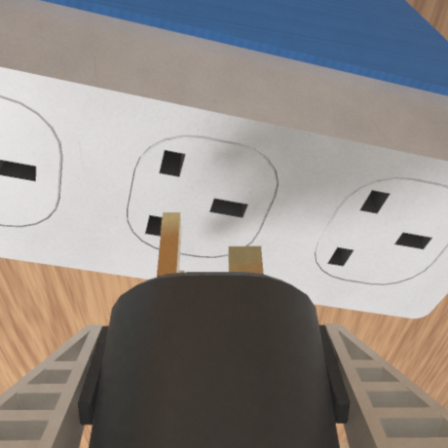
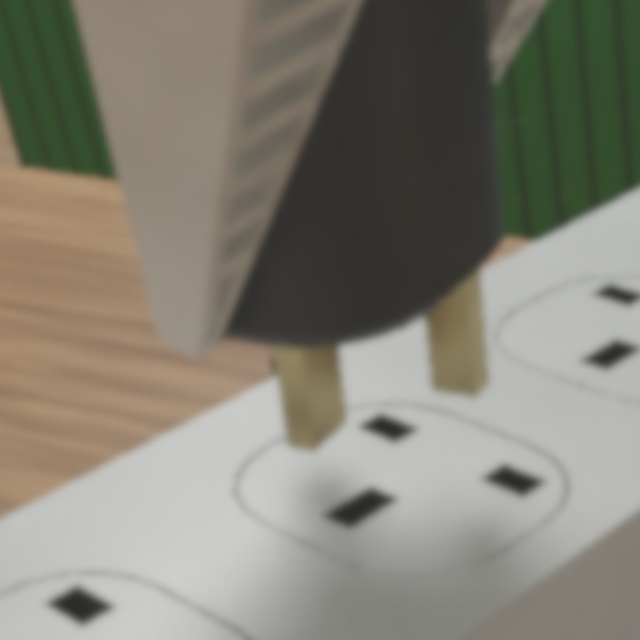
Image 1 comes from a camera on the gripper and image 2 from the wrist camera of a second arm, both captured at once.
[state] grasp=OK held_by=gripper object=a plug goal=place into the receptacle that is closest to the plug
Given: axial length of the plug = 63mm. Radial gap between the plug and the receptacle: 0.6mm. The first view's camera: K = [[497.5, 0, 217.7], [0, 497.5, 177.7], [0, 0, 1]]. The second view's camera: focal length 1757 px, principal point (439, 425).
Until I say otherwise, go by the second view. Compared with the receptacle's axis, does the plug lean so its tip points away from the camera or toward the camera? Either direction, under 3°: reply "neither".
neither
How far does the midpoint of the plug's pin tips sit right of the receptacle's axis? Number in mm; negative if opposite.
-6
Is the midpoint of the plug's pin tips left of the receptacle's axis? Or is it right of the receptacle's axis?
left
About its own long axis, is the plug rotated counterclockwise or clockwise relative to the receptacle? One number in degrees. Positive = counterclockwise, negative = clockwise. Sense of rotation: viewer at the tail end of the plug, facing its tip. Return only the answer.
14
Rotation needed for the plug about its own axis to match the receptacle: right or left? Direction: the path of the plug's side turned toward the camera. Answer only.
left
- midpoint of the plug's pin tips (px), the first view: (213, 249)
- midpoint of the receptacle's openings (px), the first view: (200, 203)
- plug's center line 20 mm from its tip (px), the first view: (214, 323)
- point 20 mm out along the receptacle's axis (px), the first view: (199, 263)
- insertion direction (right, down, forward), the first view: [-0.01, -0.65, 0.76]
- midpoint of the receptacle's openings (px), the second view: (400, 482)
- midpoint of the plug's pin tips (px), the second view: (348, 410)
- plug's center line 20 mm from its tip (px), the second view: (331, 264)
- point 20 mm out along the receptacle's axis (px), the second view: (393, 345)
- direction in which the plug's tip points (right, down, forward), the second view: [0.08, 0.88, 0.47]
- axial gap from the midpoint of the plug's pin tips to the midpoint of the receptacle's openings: 11 mm
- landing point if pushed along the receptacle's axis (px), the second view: (353, 487)
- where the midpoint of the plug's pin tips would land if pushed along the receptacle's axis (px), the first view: (213, 217)
